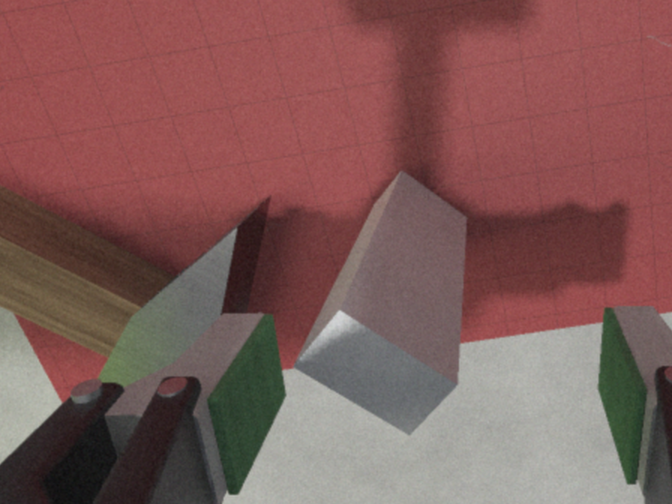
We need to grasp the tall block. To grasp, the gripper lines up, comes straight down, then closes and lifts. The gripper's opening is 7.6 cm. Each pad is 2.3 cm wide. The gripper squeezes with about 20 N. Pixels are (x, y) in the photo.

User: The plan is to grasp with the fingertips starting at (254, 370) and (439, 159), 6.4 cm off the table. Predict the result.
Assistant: It's held firmly, and lifts cleanly.
